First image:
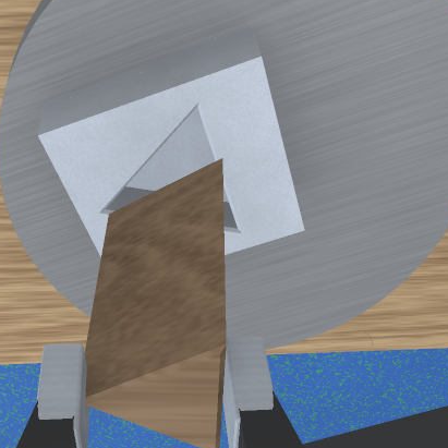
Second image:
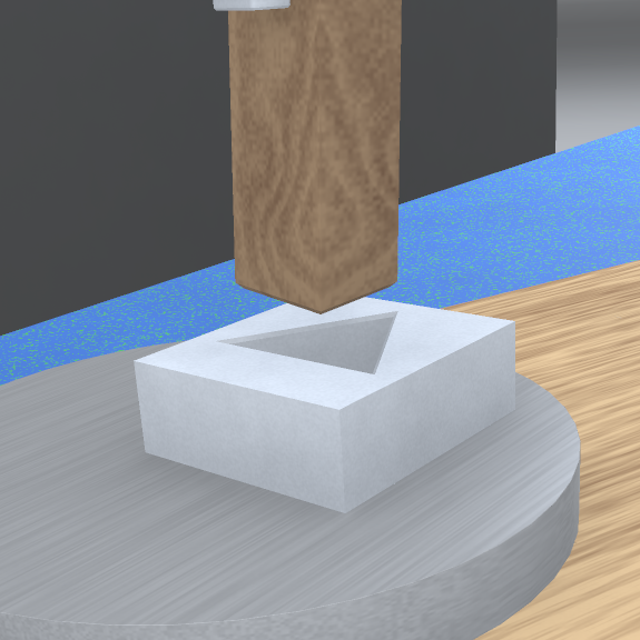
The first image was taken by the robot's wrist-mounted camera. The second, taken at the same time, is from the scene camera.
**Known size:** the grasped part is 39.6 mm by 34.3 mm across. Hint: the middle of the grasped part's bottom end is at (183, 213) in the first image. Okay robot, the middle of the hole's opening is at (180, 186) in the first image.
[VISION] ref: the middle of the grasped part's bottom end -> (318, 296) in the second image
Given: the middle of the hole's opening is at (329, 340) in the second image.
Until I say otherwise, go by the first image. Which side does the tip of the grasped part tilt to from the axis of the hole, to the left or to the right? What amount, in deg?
Right, 5.1°

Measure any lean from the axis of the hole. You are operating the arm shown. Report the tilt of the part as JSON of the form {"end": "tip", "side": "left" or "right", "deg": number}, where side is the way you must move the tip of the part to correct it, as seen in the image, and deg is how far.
{"end": "tip", "side": "left", "deg": 5.1}

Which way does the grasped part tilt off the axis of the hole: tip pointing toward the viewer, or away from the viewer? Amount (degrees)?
Toward, 1.4°

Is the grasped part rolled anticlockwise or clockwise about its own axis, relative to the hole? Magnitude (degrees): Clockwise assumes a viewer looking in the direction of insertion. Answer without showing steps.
Clockwise, 18.5°

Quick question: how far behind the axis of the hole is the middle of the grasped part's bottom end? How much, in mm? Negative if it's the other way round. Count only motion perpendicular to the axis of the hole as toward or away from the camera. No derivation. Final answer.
3

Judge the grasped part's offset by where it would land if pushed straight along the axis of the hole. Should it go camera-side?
Yes.

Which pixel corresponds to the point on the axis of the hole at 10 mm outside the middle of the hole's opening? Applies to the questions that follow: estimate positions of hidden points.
(182, 203)

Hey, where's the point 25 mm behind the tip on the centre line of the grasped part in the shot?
(180, 263)

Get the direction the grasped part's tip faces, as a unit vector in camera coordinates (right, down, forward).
[0.02, -0.74, 0.68]

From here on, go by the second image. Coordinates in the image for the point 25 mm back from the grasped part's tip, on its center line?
(317, 188)

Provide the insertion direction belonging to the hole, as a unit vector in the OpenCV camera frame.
[0.05, 0.93, 0.35]

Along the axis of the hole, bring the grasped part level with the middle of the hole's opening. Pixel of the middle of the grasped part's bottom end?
(320, 337)

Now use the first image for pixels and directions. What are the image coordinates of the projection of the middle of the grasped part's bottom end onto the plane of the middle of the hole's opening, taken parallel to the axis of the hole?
(181, 195)

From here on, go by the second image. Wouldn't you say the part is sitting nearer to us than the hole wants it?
No
